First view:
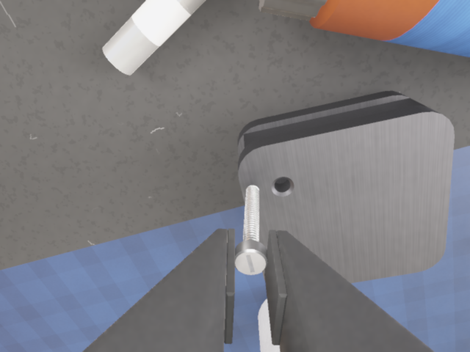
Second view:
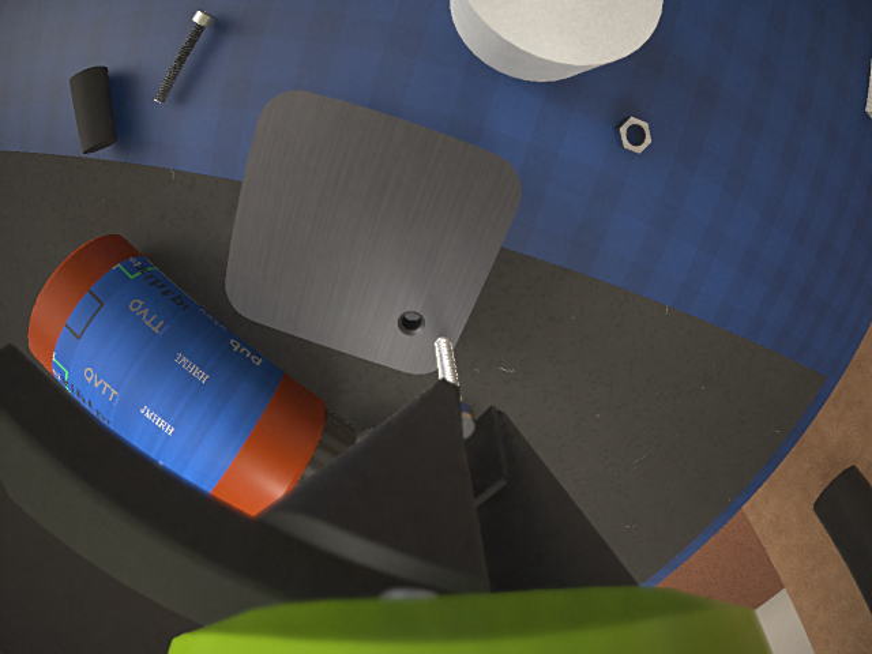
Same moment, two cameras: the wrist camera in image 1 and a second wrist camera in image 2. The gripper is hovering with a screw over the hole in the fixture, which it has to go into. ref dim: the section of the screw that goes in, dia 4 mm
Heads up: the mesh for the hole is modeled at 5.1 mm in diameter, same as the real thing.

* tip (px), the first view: x=252, y=190
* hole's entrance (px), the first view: x=282, y=186
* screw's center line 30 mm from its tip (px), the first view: x=250, y=259
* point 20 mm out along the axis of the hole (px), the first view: x=292, y=225
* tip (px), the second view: x=443, y=343
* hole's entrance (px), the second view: x=411, y=323
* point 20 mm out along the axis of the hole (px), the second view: x=405, y=368
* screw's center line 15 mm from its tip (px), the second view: x=448, y=377
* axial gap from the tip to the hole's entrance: 1.4 mm
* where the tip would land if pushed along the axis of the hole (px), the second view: x=443, y=340
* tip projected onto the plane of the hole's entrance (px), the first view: x=252, y=188
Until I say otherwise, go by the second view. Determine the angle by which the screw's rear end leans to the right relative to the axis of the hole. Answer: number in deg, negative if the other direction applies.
+4
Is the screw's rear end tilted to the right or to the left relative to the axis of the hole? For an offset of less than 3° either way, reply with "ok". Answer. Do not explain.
right
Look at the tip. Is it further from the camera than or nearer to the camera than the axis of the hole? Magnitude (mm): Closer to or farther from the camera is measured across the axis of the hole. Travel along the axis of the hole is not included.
further, 4.4 mm
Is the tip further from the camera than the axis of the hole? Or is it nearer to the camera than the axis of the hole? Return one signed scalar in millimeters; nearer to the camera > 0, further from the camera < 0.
-4.4
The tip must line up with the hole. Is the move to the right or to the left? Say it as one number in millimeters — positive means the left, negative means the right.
+8.3
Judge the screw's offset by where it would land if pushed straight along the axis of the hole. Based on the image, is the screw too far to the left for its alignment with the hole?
No
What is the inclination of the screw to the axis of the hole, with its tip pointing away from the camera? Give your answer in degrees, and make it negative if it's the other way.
0
